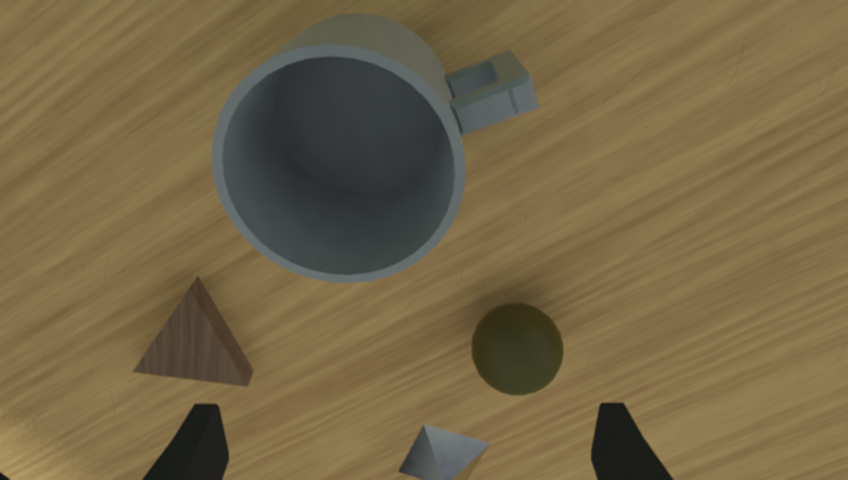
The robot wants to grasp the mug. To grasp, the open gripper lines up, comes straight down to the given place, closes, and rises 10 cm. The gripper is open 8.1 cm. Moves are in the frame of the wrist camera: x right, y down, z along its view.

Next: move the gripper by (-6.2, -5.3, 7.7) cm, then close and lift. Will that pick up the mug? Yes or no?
Yes

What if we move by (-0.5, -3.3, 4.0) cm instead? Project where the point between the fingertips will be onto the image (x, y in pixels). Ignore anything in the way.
(396, 268)
